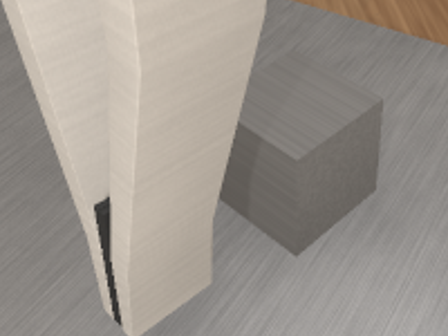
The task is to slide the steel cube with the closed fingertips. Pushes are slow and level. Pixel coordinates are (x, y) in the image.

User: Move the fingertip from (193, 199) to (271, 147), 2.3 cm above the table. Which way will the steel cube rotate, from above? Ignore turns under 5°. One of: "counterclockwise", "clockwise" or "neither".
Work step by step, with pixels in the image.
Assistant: In the image, it goes mostly right.
The center of mass is at (295, 147). Projected to the push's height, it's at (295, 131).
The push's line passes through the center of mass.
Pushing right, through the center of mass, slides it with almost no turn.
Answer: neither
